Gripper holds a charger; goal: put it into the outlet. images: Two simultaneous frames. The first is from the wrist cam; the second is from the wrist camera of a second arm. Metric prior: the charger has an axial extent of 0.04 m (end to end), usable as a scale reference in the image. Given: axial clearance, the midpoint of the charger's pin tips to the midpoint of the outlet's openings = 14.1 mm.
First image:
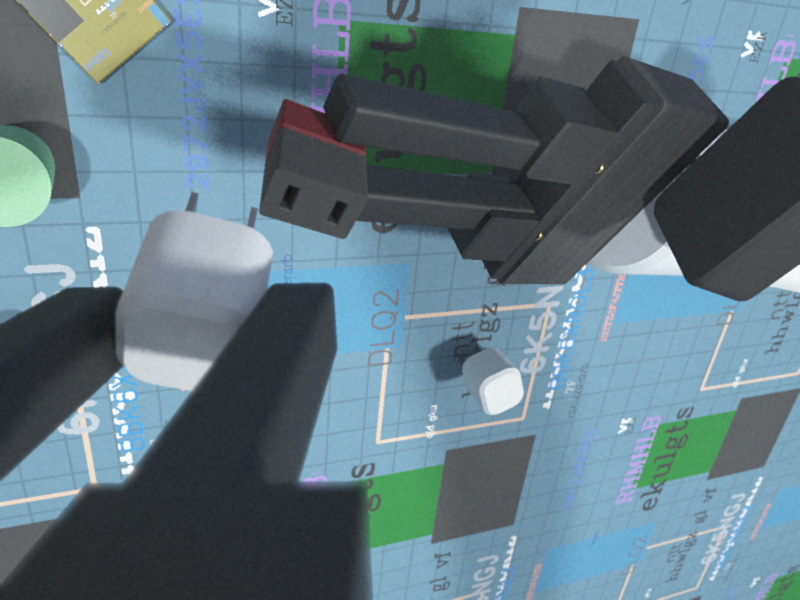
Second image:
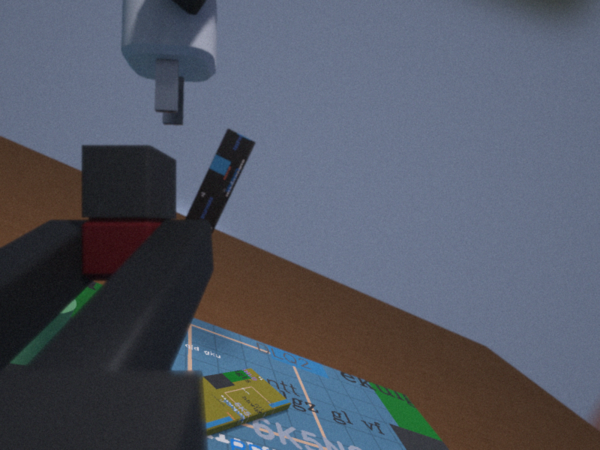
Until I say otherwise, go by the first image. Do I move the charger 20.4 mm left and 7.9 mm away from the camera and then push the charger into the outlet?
No. That move goes the wrong way. Tilt the charger's rear end 3.3 degrees right, pivoting on its tip. Twist it 6.5 degrees clockwise, as seen from its rear end. Shift the charger 20.4 mm right and 7.9 mm away from the camera. Then guide it straight in.

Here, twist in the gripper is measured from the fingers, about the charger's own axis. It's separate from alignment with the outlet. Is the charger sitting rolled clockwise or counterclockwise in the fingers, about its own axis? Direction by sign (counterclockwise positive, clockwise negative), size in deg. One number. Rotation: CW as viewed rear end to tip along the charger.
-21.5
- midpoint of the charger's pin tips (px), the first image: [223, 209]
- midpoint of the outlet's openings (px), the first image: [313, 205]
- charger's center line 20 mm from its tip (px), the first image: [205, 275]
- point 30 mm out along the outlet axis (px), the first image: [309, 296]
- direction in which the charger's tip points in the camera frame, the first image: [-0.01, -0.76, 0.65]
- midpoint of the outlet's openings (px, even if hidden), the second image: [133, 153]
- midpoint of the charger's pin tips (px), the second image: [169, 118]
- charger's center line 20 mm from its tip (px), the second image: [171, 54]
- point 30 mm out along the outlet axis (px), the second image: [133, 36]
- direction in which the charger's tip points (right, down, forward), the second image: [-0.01, 1.00, -0.06]
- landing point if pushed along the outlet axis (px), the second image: [169, 165]
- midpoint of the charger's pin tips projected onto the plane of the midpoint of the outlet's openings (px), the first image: [230, 169]
